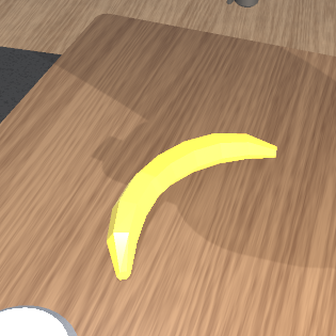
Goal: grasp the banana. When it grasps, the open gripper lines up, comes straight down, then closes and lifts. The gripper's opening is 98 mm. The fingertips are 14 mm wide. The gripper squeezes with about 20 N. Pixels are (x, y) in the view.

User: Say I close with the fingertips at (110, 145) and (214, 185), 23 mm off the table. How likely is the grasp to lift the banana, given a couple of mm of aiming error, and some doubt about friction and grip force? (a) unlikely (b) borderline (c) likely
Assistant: b
